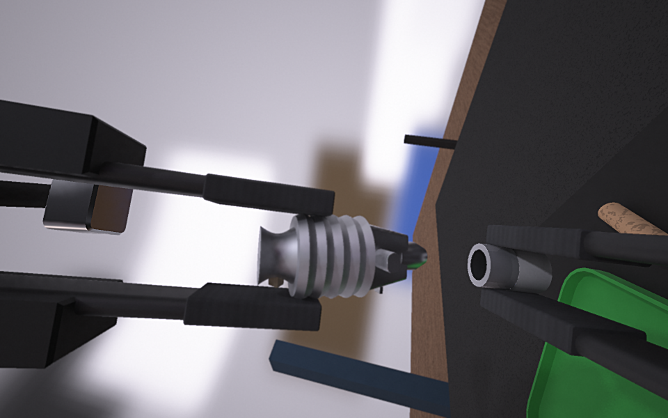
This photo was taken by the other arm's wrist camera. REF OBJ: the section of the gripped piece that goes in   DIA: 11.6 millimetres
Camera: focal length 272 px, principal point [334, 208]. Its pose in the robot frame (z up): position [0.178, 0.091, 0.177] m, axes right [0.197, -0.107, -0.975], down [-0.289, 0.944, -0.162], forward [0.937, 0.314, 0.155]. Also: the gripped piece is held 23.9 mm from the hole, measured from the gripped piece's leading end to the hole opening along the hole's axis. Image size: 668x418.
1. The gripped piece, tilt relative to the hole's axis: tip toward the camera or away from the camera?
away
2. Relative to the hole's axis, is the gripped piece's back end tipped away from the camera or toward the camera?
toward
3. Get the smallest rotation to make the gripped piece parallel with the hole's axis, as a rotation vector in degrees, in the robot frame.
[-3, 18, 0]
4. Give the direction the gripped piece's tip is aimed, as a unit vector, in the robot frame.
[0.45, 0.04, -0.89]
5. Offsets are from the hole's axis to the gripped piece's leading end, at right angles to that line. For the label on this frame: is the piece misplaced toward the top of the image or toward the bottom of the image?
Top
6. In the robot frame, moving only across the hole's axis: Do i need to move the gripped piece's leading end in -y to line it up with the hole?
no
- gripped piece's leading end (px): [422, 255]
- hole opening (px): [478, 264]
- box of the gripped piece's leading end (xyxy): [417, 247, 427, 264]
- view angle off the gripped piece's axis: 54°
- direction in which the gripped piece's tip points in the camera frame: [0.95, 0.06, 0.30]
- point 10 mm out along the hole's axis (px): [454, 262]
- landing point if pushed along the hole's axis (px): [479, 262]
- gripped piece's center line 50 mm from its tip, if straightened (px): [303, 241]
